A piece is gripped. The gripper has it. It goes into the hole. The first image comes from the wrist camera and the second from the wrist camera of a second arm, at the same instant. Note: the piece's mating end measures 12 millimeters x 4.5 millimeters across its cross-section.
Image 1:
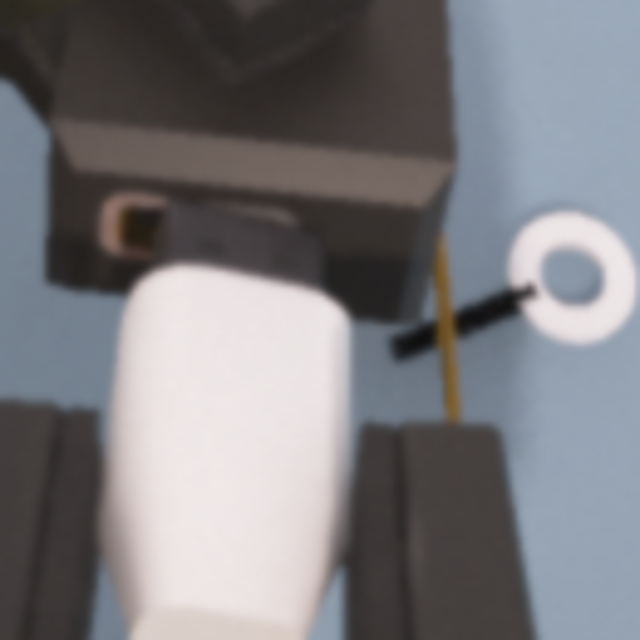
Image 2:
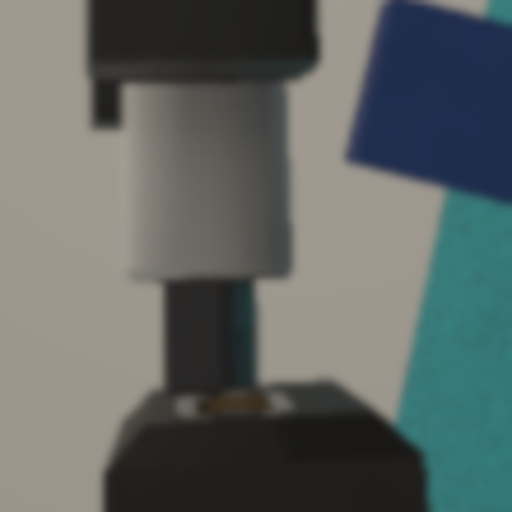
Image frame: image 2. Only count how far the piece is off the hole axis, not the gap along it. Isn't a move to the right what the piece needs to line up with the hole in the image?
Yes
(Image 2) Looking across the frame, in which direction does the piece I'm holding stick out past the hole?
To the left.
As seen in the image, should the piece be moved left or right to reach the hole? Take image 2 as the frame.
Right
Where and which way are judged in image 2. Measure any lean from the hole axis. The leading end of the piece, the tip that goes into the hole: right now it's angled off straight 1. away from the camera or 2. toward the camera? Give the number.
2
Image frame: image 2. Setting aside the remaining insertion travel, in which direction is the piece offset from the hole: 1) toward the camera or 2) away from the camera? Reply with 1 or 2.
2
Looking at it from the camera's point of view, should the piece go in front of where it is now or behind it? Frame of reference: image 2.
front
